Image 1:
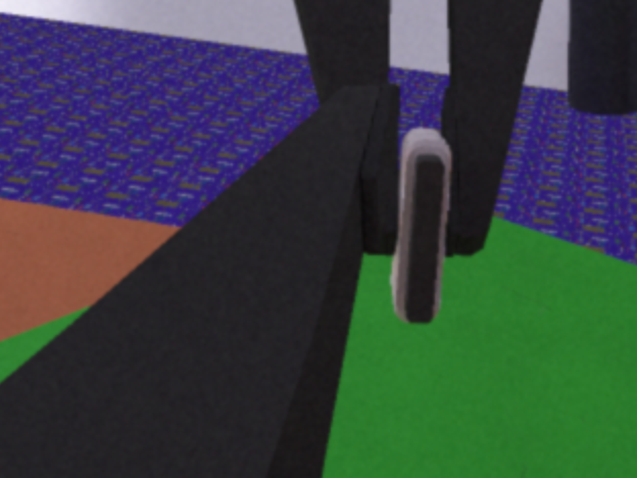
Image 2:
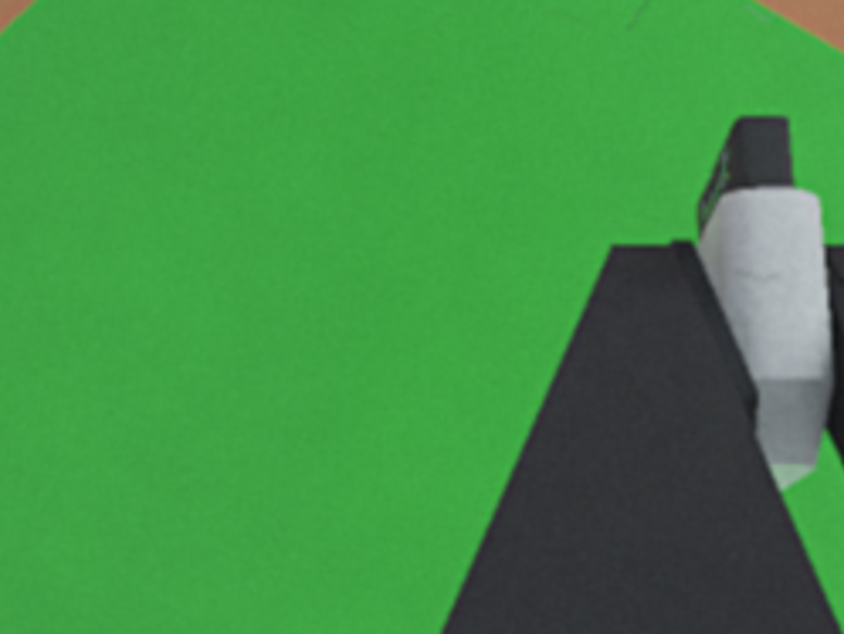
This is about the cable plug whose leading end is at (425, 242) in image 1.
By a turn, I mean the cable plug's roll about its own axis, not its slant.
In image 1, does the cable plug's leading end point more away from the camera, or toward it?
Toward
